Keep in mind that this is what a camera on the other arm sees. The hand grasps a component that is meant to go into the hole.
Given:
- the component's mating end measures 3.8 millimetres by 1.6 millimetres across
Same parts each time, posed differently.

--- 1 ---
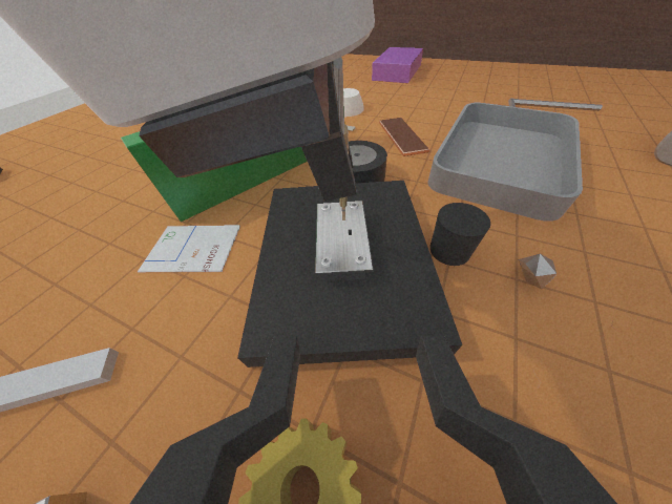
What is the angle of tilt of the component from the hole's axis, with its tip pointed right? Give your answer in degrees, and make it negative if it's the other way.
-0.7

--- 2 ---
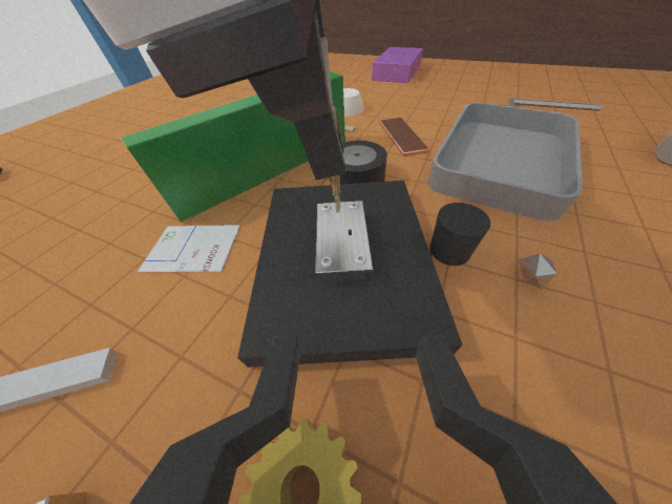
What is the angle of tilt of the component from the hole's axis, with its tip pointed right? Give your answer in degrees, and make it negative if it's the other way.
1.0

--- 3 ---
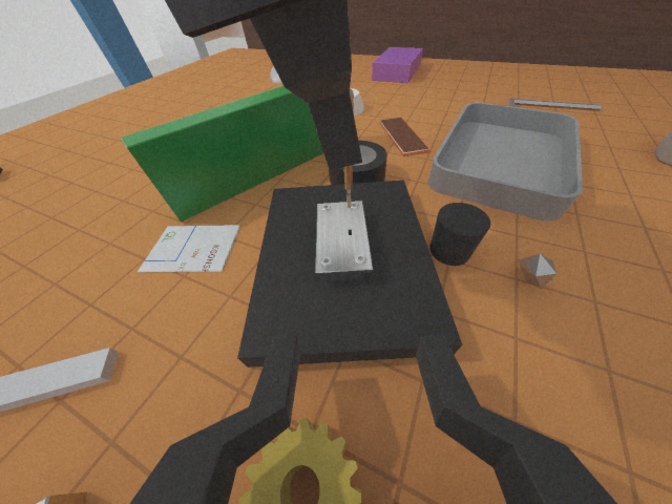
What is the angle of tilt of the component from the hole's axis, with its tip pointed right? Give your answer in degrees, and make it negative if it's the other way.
0.0

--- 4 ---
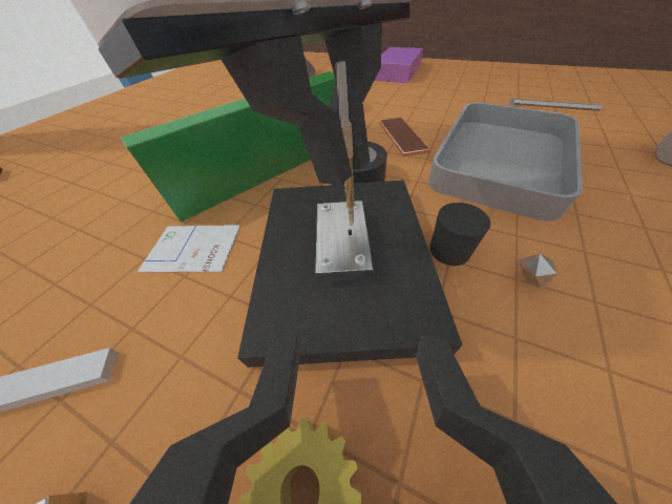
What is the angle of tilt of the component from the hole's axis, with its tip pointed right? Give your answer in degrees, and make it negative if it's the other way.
2.3
